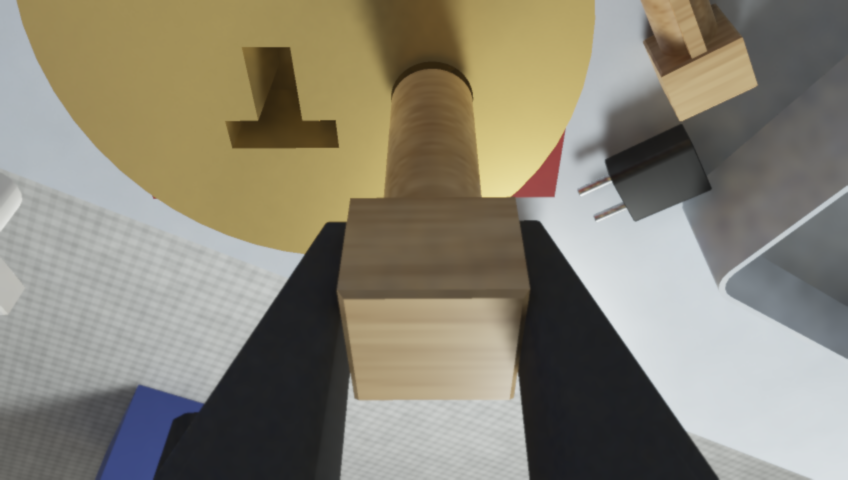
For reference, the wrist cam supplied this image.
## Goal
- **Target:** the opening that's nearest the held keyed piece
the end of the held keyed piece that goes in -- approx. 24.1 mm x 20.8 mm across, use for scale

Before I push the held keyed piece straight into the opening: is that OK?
Yes. It's lined up and straight, so push it straight in.
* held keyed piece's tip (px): (432, 106)
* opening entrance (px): (432, 99)
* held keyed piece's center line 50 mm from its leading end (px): (432, 239)
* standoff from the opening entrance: 3.6 mm
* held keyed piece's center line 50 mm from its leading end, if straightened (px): (431, 239)
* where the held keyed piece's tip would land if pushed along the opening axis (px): (432, 98)
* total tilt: 0°
